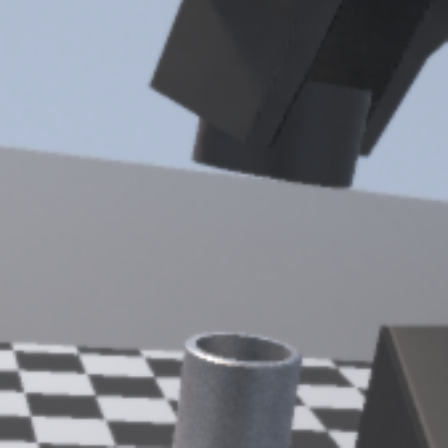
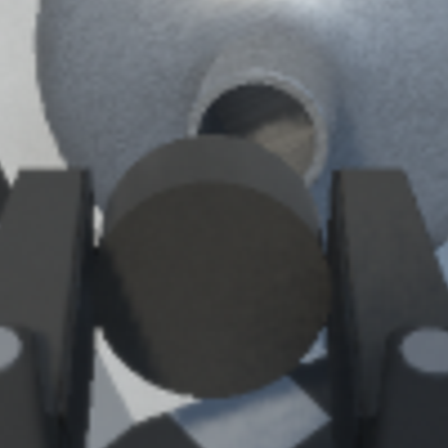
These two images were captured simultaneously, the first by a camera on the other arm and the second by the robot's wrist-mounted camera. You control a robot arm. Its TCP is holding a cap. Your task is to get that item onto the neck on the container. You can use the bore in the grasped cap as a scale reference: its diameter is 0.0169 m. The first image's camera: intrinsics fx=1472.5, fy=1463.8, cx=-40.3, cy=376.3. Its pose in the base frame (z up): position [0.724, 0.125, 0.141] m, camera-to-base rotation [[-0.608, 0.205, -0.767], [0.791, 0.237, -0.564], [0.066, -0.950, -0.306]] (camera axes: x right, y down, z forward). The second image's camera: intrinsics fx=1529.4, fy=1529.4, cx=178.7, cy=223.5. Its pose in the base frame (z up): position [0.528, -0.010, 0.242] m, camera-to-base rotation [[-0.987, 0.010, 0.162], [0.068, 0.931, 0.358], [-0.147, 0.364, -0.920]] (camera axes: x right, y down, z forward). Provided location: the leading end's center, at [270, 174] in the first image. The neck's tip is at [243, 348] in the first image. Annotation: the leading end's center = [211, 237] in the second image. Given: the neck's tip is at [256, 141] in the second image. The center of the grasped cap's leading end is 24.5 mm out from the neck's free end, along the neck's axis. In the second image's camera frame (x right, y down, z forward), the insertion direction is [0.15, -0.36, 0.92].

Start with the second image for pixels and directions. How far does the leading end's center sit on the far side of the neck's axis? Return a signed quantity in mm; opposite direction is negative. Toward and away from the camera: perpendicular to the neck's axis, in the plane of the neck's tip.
2
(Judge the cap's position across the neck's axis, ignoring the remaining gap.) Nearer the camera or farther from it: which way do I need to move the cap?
Nearer the camera.
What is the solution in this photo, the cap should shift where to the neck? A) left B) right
B
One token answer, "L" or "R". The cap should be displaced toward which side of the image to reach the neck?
R
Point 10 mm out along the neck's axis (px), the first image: [252, 277]
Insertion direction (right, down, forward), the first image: [-0.07, 0.95, 0.31]
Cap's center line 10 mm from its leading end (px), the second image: [210, 281]
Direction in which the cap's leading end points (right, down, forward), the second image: [0.02, -0.38, 0.92]
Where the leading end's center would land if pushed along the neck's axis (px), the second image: [239, 154]
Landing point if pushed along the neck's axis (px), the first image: [246, 353]
